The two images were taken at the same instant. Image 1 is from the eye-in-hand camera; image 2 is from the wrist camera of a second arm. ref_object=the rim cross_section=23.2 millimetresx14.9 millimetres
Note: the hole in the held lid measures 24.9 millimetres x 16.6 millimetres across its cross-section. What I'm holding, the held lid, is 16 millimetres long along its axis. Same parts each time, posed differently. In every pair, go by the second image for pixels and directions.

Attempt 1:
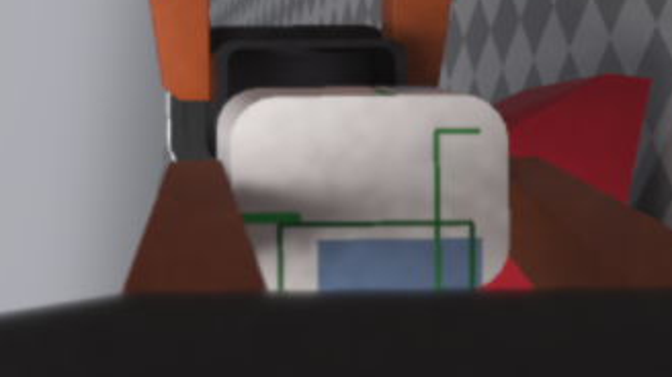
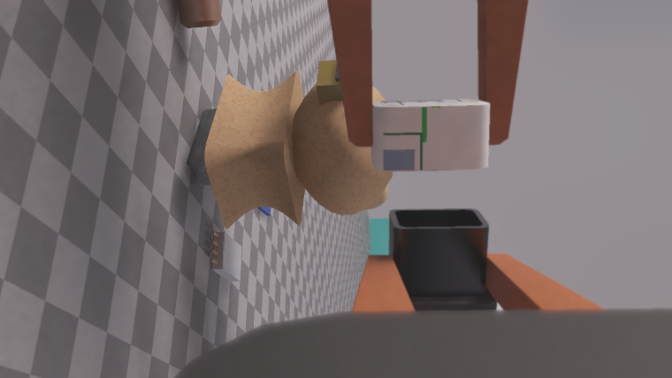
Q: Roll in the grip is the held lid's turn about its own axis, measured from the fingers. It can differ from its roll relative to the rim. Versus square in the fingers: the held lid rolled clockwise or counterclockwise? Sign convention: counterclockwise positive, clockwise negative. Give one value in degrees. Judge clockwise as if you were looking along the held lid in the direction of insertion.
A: 0.0

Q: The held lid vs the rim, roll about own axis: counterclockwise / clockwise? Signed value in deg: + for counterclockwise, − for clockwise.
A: +0.1

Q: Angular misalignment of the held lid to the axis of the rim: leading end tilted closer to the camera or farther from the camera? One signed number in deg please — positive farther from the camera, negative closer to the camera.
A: -4.6

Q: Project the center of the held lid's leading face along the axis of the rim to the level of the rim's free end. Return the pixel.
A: (426, 207)

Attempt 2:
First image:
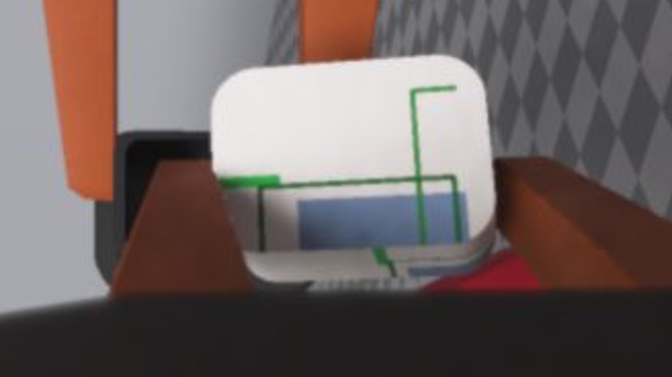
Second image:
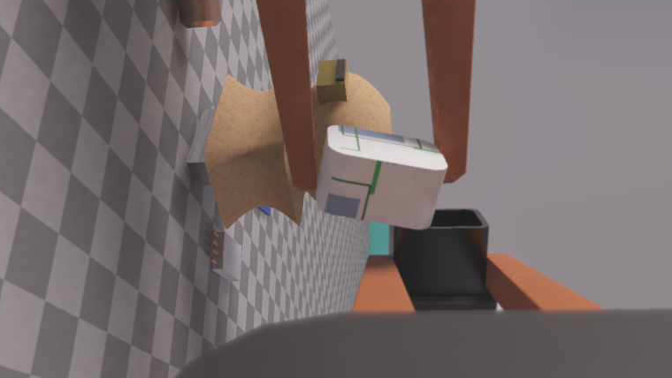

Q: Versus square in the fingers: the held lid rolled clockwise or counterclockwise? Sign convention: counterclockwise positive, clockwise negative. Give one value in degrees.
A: -1.2

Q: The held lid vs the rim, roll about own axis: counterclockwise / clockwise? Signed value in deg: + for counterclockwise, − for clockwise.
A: +1.3

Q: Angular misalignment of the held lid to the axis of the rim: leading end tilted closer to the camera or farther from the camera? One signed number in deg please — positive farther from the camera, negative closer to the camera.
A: +6.3

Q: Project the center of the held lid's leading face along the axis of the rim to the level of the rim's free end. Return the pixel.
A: (371, 219)

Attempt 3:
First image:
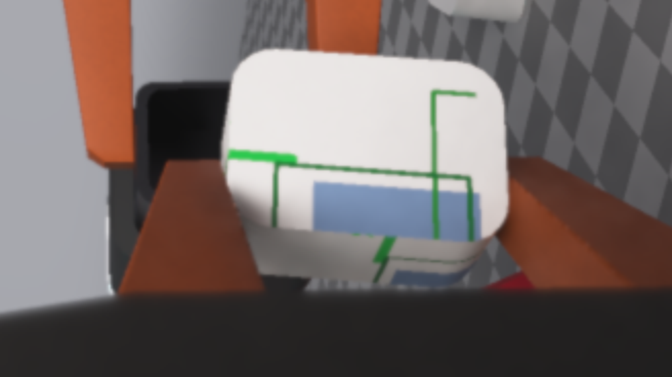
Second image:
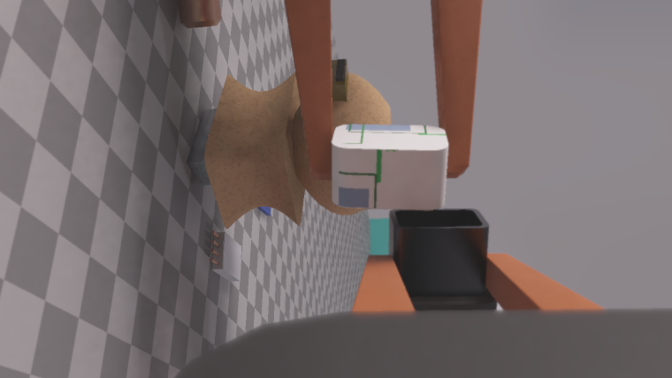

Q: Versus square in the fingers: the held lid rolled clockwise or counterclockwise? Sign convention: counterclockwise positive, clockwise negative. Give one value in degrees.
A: -5.5

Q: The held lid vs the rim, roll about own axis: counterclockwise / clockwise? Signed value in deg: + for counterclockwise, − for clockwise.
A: -5.5

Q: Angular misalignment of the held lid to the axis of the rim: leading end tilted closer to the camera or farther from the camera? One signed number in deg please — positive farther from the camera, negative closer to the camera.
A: +5.8

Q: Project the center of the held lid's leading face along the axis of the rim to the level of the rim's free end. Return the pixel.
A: (387, 208)

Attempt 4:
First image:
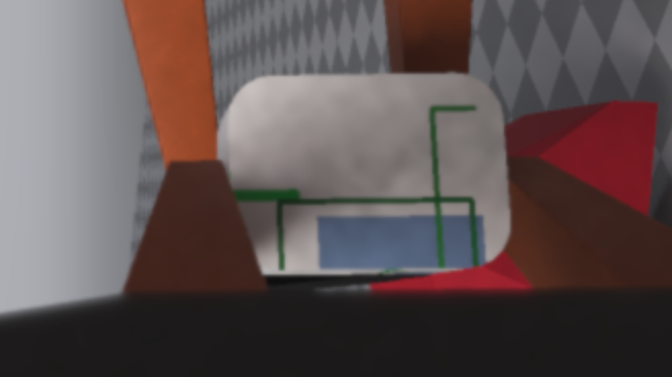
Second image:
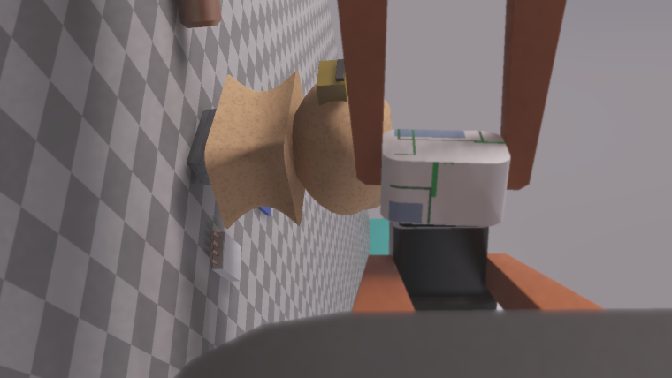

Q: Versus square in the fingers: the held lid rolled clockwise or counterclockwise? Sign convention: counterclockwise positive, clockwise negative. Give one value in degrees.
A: 0.0

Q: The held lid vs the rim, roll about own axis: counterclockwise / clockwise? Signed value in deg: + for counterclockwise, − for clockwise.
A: -5.7

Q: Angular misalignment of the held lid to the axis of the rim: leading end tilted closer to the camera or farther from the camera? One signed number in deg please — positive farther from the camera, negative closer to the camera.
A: +9.0

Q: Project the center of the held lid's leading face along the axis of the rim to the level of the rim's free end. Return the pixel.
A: (438, 224)

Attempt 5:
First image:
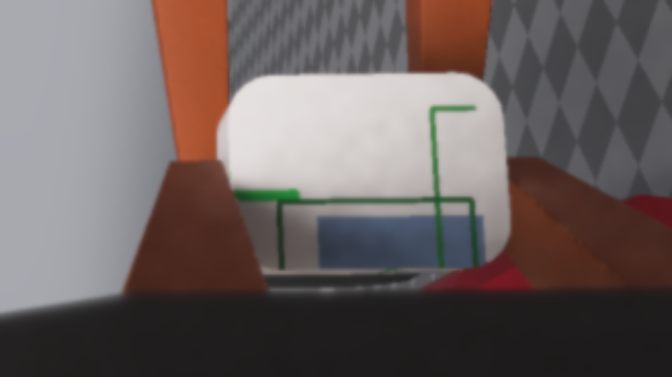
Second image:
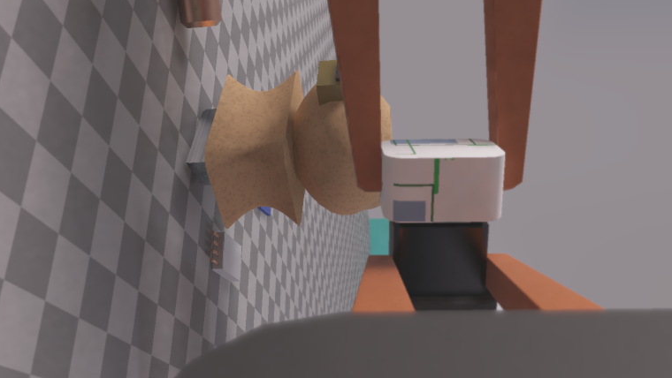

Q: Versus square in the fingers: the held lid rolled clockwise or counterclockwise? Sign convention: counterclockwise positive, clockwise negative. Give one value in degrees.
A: 0.0

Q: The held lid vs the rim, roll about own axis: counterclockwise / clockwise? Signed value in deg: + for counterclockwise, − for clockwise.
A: 0.0

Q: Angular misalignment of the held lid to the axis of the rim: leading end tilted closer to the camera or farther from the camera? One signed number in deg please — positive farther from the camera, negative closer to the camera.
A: 0.0

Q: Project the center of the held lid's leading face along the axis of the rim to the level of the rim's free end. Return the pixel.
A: (437, 218)

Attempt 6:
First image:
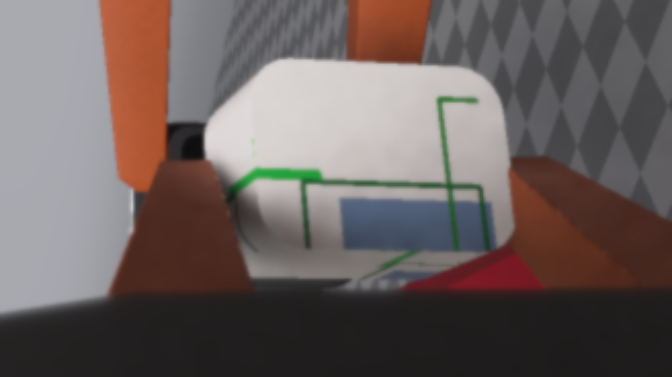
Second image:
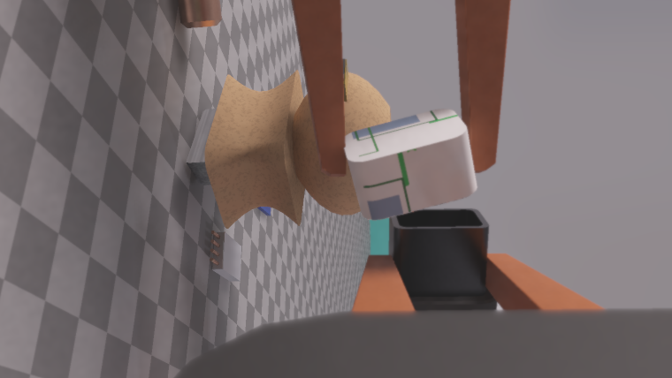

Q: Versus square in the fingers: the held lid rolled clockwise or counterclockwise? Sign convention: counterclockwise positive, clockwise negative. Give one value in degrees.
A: +1.1

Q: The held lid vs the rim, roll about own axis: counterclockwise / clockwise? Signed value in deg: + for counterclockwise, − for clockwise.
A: +2.9

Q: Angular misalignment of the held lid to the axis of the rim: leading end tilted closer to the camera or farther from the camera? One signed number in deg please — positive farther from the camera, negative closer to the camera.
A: +11.7

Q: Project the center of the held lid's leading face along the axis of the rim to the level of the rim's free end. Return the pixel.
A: (413, 218)
